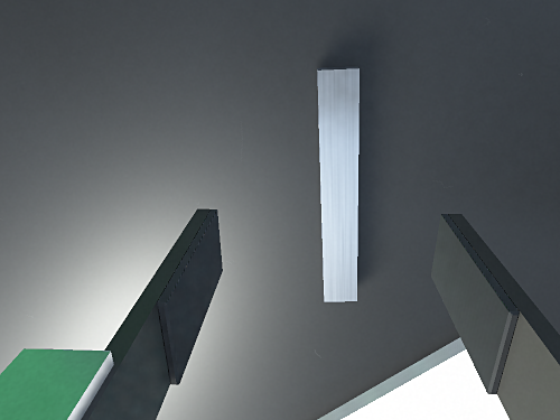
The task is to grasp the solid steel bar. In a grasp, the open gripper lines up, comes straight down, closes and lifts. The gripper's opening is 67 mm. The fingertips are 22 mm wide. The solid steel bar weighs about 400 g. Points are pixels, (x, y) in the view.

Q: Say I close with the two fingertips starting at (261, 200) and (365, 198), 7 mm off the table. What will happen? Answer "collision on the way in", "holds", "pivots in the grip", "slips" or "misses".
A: holds
